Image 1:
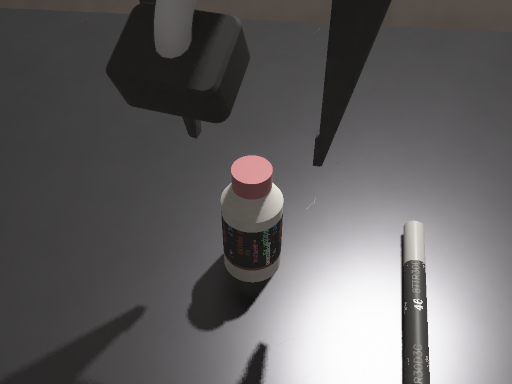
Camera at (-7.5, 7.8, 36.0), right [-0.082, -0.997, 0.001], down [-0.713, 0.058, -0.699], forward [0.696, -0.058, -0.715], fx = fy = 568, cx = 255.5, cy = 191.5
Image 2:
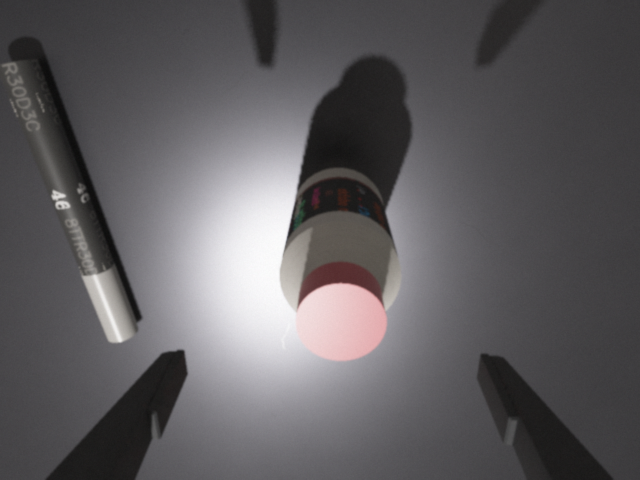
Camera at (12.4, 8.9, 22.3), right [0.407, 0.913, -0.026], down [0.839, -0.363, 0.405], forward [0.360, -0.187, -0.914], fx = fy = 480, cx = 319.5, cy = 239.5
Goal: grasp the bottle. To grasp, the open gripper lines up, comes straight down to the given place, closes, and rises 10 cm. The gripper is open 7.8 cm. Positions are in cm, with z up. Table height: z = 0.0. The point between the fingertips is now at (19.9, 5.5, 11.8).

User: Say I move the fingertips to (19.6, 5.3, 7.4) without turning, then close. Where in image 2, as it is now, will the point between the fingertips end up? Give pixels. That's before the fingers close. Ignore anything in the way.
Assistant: (322, 278)

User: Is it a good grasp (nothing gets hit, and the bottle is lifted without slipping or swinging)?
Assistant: Yes
